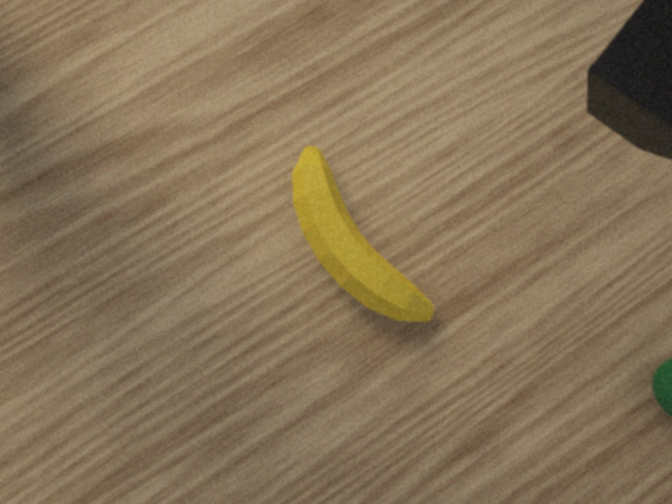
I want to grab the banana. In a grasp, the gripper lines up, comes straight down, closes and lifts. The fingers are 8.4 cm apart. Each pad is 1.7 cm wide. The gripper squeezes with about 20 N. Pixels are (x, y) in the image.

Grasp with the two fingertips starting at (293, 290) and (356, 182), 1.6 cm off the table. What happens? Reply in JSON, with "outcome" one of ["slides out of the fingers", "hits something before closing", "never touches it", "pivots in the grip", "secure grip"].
{"outcome": "slides out of the fingers"}
